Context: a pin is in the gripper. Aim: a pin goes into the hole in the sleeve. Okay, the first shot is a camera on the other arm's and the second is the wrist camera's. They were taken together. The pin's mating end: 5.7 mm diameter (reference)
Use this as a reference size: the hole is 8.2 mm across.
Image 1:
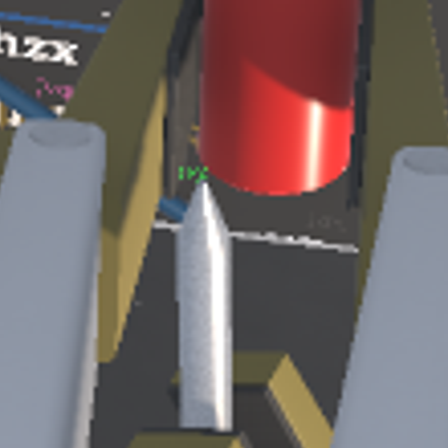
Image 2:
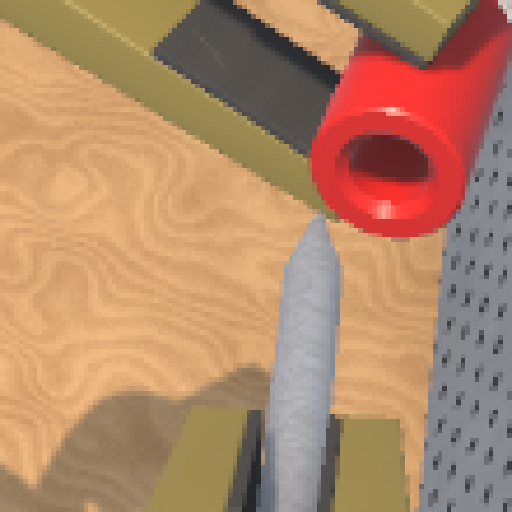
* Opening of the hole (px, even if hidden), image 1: [273, 153]
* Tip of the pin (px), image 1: [202, 182]
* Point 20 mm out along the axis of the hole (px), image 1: [265, 307]
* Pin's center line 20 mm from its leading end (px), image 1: [204, 313]
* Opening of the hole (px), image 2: [386, 176]
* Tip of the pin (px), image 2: [319, 215]
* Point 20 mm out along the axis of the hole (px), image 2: [337, 303]
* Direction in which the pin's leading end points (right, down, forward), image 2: [0.02, -0.71, 0.71]
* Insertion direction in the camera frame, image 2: [0.19, -0.65, 0.73]
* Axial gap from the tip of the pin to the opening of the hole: 2 mm
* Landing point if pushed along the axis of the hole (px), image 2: [322, 206]
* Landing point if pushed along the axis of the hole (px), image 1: [202, 169]
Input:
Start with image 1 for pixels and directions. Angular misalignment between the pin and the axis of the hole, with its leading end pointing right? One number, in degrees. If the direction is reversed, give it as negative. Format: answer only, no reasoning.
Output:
-2
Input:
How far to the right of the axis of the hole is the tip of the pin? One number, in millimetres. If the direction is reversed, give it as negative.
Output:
-7
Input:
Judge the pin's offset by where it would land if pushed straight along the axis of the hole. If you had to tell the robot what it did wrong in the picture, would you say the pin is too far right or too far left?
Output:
I'd say it's too far left.
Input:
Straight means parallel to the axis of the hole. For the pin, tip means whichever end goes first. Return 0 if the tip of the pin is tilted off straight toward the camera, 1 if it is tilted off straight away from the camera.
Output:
0
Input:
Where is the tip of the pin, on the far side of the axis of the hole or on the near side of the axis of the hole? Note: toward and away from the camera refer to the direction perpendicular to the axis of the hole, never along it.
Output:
Near side
